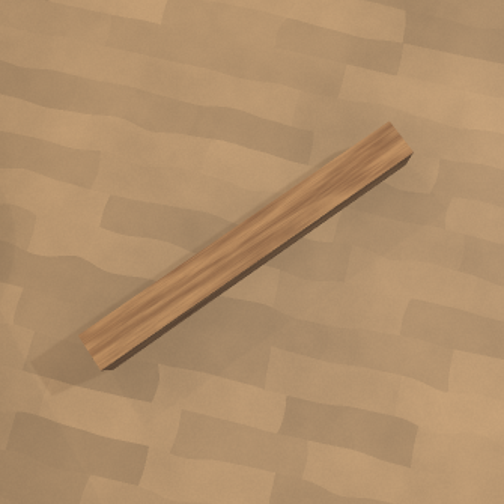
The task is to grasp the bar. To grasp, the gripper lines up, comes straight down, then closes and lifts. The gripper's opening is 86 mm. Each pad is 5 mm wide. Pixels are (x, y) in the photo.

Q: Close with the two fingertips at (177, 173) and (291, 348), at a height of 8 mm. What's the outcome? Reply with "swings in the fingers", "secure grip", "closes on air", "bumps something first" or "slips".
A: secure grip
